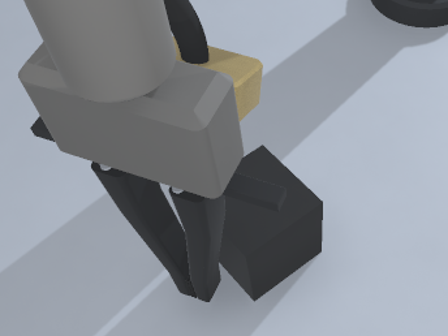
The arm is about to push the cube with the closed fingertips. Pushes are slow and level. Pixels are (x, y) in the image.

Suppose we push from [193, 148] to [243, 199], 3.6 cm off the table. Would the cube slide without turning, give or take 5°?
Yes
